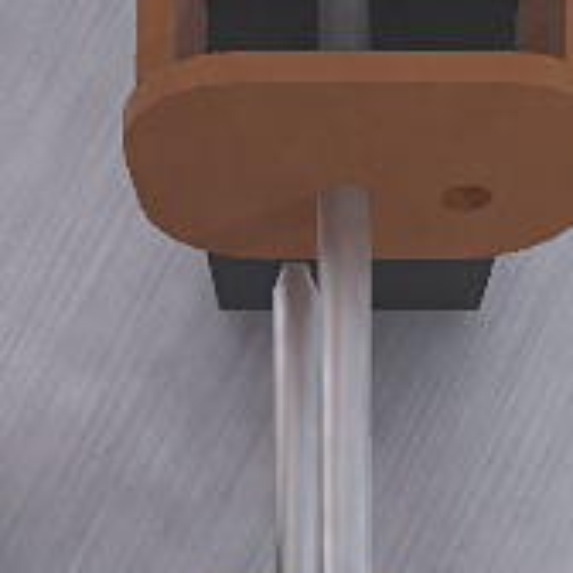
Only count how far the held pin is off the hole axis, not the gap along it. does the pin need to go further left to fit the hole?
no
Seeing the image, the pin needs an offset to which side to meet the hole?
The right
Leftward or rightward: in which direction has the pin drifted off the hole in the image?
Leftward
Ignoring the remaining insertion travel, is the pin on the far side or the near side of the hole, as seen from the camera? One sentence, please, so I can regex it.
It is on the far side.
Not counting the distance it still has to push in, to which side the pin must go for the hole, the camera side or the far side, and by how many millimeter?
To the camera side, 12 mm.
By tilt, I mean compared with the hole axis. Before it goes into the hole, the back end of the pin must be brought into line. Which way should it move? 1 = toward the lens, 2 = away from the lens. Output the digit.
1
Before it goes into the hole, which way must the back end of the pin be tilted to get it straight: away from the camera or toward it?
The back end must be tilted 9° toward the camera.
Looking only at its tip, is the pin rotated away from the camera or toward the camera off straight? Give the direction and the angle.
Toward the camera, 9°
